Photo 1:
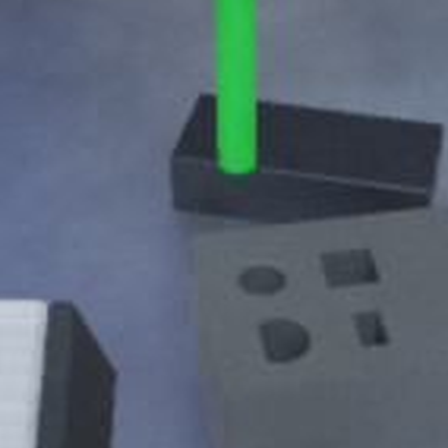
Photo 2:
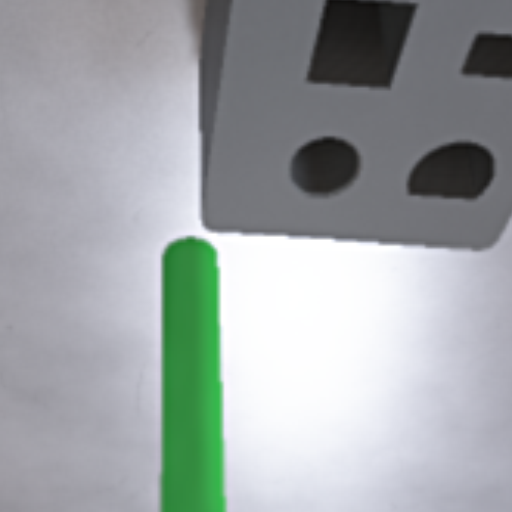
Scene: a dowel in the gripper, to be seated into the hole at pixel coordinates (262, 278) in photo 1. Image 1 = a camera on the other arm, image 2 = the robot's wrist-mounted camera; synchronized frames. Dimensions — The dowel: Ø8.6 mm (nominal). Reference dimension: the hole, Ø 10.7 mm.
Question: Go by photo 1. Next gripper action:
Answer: Move the dowel 5.4 mm right and 20.3 mm towards the camera. Then push it straight in.
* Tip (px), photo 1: (237, 164)
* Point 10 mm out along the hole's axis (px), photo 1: (262, 244)
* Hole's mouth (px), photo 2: (323, 168)
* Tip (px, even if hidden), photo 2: (190, 254)
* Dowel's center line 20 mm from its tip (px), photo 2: (191, 364)
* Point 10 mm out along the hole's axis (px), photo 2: (328, 217)
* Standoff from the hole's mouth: 17.1 mm
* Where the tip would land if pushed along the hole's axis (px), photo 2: (189, 169)
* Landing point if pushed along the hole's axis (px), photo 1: (238, 221)
